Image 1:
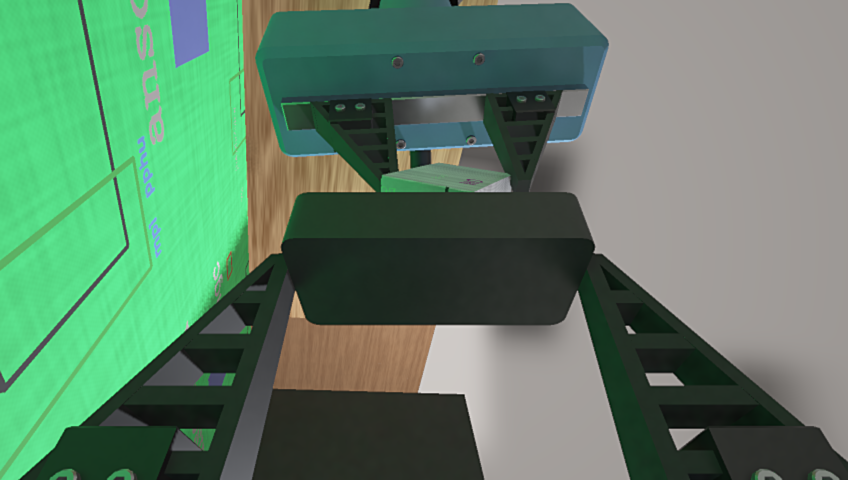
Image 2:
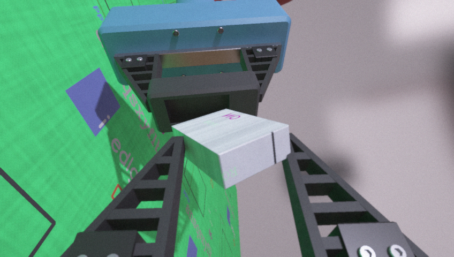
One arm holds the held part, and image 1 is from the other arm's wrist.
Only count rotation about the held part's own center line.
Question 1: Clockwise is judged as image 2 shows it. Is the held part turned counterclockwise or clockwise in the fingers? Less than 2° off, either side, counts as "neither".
counterclockwise

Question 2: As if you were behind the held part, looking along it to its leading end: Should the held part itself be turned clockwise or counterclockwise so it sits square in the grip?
clockwise
